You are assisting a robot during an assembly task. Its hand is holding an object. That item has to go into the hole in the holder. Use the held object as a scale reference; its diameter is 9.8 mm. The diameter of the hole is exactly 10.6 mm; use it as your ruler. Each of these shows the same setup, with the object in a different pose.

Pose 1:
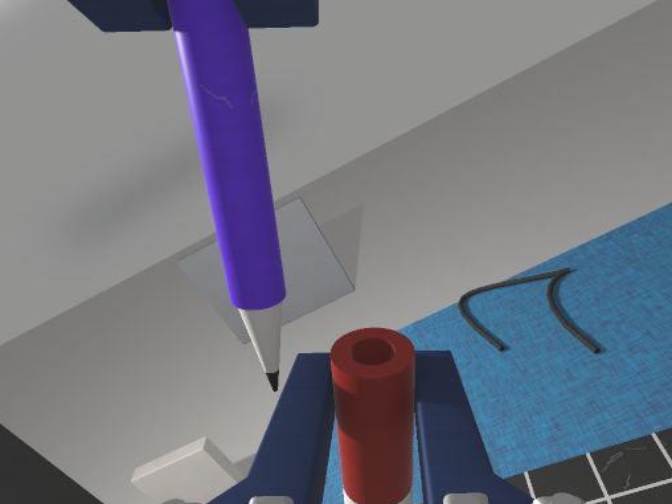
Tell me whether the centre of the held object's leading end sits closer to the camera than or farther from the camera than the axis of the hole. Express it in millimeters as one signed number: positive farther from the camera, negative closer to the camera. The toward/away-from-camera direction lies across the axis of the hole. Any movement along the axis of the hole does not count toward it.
-12.4
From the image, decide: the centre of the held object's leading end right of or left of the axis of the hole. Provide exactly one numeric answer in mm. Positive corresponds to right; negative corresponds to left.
-21.6

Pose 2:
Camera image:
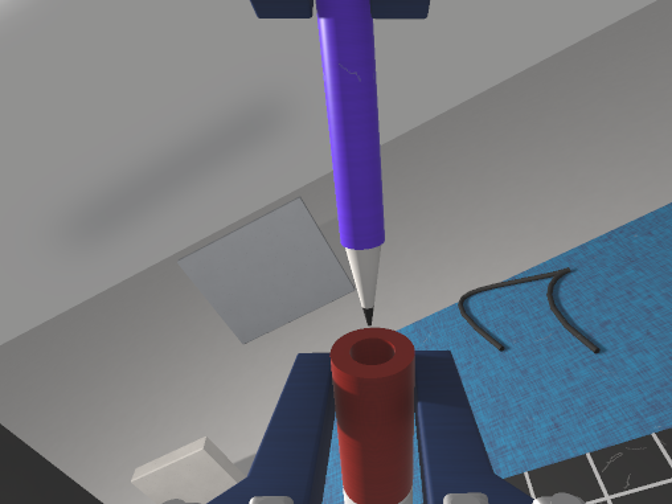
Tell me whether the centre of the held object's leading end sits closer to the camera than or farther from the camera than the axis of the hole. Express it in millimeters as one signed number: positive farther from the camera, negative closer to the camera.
+8.0
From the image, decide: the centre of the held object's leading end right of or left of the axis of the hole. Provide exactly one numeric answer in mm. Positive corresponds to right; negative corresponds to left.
-0.5

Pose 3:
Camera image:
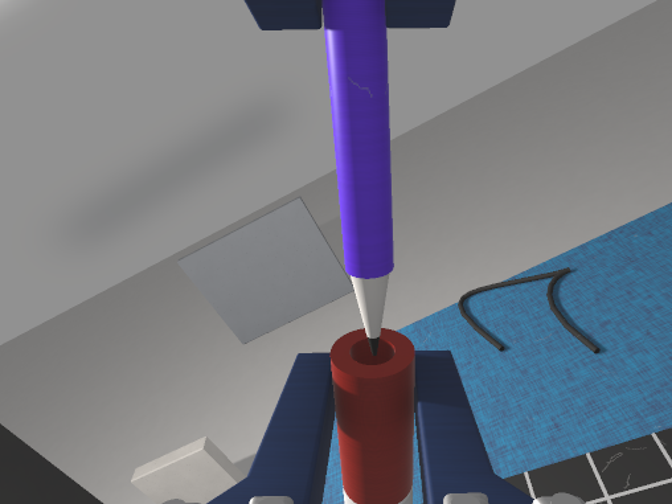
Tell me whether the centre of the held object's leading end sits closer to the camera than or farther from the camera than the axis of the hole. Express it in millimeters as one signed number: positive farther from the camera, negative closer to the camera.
-3.1
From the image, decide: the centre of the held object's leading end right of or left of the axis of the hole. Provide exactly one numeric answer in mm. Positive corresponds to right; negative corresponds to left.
+0.5

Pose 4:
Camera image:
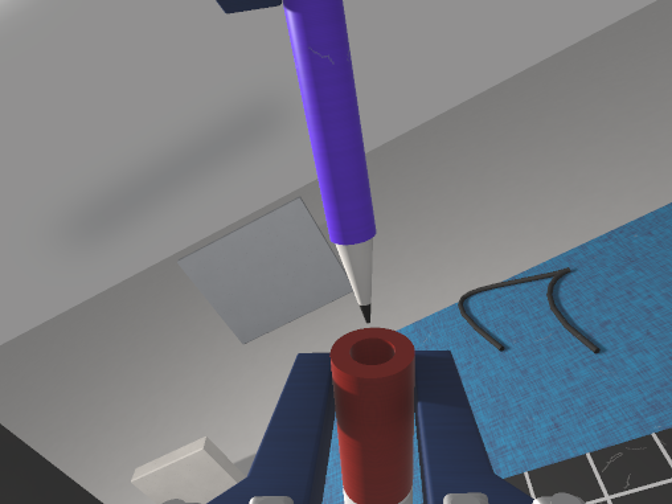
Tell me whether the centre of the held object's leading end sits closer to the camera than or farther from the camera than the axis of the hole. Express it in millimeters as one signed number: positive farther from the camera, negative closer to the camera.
+3.8
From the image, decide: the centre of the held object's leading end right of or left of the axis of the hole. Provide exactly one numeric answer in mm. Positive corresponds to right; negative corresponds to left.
-0.7

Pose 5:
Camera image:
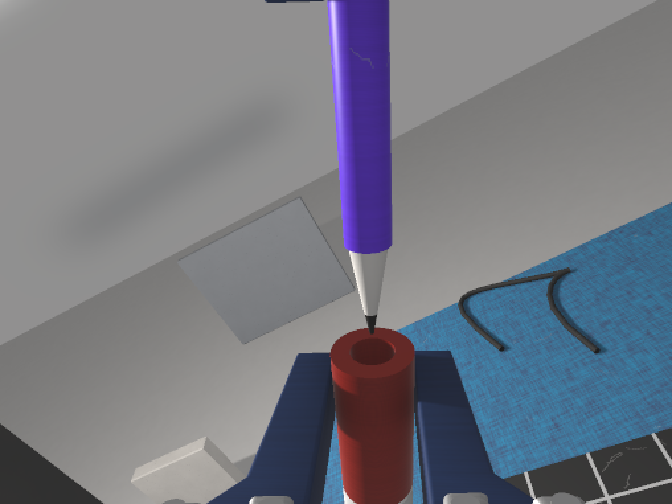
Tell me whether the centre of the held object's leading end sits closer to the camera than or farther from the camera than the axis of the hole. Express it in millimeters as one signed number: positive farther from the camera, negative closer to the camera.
0.0
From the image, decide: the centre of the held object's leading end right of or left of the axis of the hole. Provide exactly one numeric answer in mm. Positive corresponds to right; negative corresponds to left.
0.0

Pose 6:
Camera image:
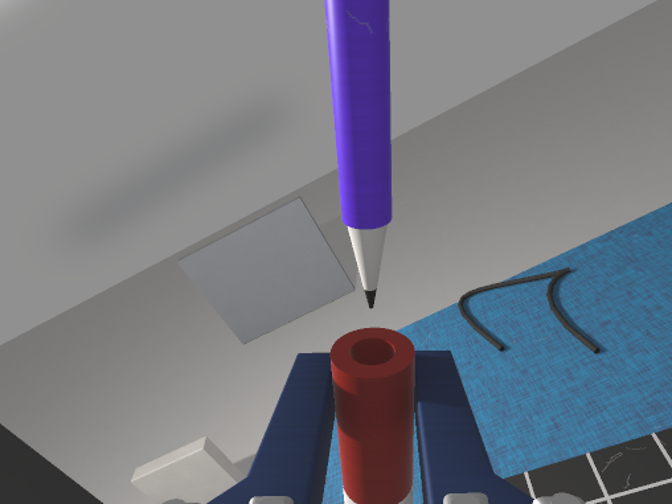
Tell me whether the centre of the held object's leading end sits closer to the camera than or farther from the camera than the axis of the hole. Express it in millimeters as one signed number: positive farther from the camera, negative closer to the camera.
+1.7
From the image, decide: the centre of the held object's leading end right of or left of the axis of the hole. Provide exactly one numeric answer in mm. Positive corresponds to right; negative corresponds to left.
+0.1

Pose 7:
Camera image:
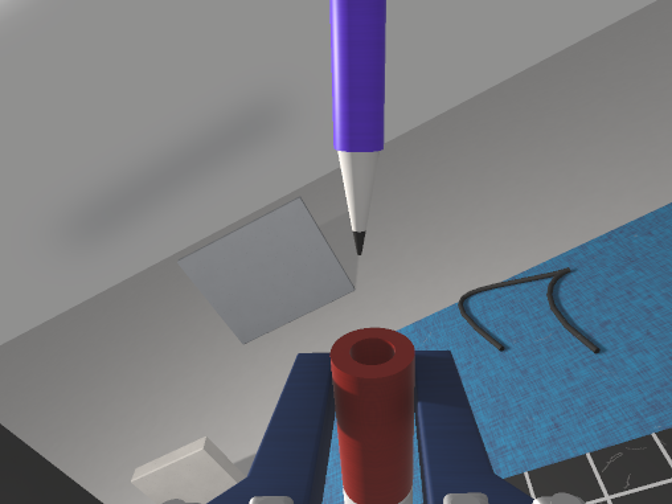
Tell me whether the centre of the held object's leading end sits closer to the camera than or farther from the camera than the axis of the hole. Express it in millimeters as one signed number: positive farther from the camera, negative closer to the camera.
+4.8
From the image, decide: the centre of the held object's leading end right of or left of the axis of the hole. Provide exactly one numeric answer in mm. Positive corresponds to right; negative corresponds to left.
-1.9

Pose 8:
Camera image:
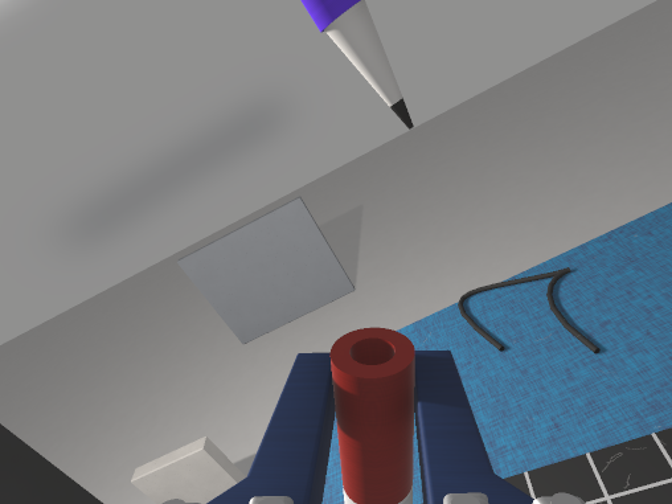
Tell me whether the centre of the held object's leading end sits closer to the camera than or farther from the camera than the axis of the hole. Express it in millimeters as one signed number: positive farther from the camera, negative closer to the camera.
+5.4
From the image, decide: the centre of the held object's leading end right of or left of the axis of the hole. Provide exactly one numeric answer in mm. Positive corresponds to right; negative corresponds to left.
+8.9
